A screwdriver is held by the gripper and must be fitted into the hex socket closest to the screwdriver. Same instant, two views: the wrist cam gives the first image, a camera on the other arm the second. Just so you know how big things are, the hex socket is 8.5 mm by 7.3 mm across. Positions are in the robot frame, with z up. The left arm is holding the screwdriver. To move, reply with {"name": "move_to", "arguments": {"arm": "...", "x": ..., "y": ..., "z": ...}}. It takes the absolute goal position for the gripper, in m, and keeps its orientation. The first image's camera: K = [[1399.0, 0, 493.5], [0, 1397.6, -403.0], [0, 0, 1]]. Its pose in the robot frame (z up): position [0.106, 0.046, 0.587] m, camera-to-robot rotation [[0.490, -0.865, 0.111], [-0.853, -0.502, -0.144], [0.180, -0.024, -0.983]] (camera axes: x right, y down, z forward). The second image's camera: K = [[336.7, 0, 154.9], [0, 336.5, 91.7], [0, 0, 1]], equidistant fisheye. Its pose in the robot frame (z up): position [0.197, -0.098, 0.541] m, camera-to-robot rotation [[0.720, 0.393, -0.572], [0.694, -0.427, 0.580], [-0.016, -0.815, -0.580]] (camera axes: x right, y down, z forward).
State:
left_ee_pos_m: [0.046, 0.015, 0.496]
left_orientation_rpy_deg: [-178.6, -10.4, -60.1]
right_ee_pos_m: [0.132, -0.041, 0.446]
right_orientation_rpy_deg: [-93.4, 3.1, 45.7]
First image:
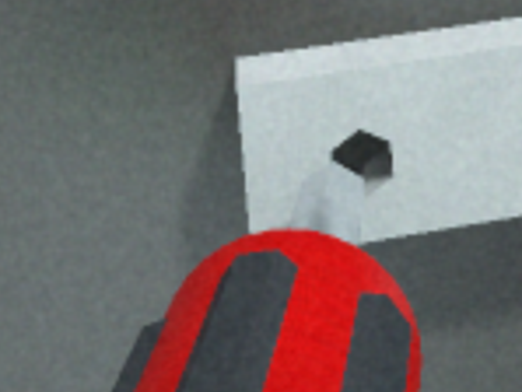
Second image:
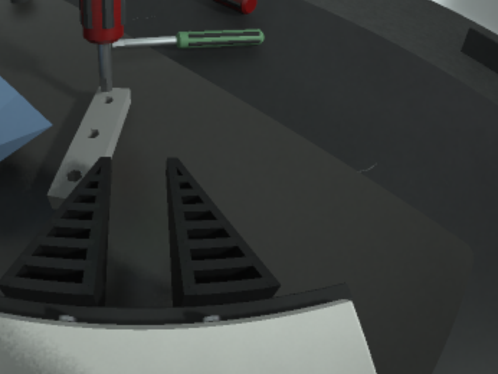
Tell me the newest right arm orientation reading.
[-93.4, 3.1, 45.7]
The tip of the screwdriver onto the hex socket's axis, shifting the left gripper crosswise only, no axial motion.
{"name": "move_to", "arguments": {"arm": "left", "x": 0.049, "y": 0.012, "z": 0.496}}
